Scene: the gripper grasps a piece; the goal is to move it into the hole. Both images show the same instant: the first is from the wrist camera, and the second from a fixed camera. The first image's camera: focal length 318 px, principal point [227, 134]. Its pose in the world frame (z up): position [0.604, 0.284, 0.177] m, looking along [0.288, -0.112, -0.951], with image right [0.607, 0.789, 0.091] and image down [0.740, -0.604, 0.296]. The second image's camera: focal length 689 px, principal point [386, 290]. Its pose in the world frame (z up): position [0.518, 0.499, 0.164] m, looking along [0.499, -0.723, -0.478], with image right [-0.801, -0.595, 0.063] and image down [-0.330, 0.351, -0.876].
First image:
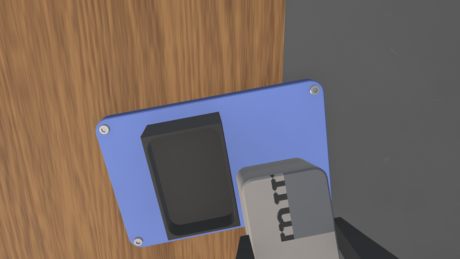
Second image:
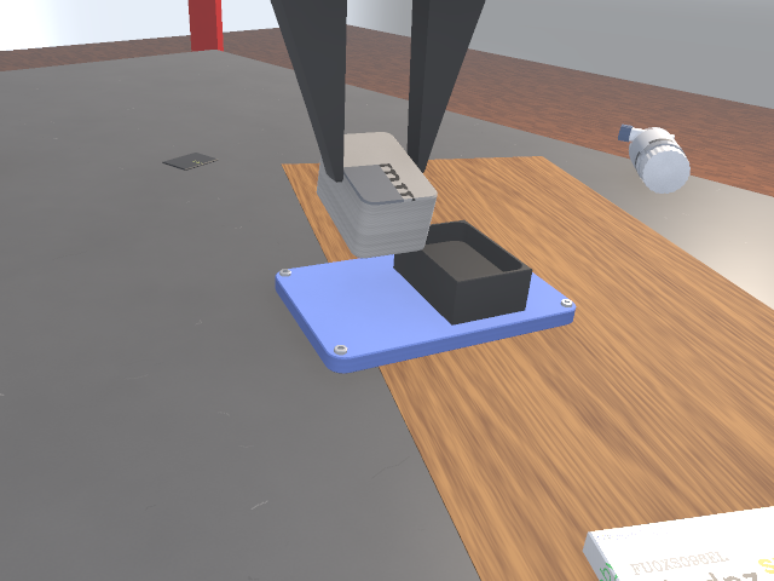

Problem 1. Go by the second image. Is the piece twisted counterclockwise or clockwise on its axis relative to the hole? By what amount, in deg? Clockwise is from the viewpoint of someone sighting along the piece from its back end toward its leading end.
Clockwise, 1 degree
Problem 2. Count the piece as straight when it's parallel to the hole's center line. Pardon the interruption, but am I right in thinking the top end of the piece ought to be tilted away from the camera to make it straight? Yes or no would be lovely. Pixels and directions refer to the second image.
Yes
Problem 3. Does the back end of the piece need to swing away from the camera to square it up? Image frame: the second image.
Yes
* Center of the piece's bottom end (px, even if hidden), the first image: [279, 216]
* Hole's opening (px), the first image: [193, 184]
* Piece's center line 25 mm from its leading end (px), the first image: [291, 235]
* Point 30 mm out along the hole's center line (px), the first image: [192, 216]
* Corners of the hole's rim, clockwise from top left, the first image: [144, 139], [218, 125], [237, 224], [170, 237]
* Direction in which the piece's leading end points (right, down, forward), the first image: [-0.05, -0.06, 1.00]
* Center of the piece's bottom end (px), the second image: [368, 218]
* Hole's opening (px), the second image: [461, 247]
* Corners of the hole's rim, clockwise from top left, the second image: [400, 229], [463, 221], [527, 267], [458, 279]
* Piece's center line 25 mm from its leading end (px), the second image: [377, 172]
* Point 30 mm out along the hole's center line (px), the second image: [469, 187]
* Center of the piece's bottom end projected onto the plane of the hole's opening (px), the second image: [367, 240]
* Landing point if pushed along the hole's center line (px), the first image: [274, 204]
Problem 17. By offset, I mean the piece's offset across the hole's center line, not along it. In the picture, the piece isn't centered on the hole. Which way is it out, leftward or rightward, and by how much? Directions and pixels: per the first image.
Rightward, 38.2 mm
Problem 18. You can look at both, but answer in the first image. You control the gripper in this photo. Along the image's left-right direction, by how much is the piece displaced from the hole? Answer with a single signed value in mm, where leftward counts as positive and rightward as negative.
-38.2 mm
